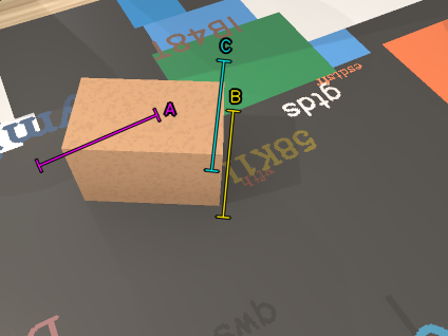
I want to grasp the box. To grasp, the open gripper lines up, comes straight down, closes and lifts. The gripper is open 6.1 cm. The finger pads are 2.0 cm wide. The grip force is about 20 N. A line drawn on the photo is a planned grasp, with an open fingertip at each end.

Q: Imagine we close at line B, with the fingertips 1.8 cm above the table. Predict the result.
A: It's held firmly, and lifts cleanly.
